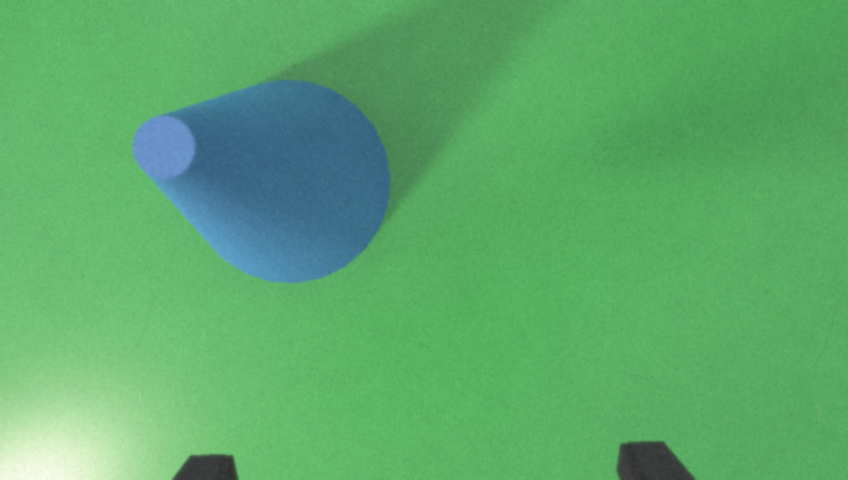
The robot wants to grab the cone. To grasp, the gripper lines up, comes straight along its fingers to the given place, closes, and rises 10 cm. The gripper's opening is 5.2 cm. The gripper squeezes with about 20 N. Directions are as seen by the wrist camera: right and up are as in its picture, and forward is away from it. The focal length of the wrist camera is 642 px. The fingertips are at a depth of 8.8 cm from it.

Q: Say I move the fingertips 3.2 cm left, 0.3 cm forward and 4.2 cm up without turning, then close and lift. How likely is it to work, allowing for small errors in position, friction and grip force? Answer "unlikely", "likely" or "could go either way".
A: likely

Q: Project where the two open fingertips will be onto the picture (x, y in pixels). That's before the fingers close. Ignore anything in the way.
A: [18, 163] and [385, 152]

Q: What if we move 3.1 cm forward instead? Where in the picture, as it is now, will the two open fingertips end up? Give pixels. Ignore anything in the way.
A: [286, 407] and [566, 399]

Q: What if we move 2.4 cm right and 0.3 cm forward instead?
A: [416, 459] and [783, 448]

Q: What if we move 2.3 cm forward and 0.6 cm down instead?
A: [275, 455] and [577, 446]

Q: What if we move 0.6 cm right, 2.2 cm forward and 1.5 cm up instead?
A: [307, 333] and [612, 324]

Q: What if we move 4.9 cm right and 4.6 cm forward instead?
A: [534, 389] and [784, 381]
